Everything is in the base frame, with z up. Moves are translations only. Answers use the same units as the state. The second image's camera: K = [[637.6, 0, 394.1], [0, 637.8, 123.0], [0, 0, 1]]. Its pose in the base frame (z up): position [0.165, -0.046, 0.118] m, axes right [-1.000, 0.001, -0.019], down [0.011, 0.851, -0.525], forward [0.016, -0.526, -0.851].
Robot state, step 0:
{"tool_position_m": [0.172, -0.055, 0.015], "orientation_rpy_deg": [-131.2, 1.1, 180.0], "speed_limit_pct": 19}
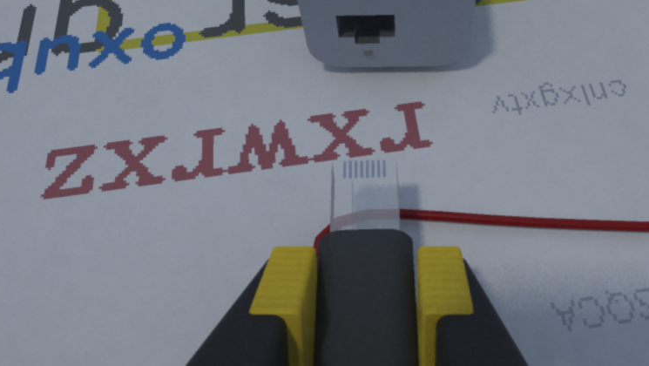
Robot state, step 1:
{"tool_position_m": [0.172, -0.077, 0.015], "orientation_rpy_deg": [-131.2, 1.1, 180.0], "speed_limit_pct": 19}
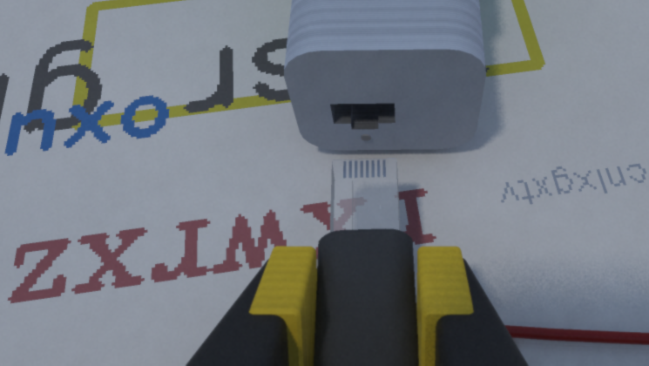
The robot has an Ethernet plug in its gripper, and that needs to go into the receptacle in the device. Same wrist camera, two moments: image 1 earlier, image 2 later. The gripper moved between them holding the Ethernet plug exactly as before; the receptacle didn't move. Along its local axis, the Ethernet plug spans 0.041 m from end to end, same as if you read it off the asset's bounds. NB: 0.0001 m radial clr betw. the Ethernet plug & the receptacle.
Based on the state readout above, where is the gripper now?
[0.172, -0.077, 0.015]
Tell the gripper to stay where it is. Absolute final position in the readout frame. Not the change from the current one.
[0.172, -0.077, 0.015]
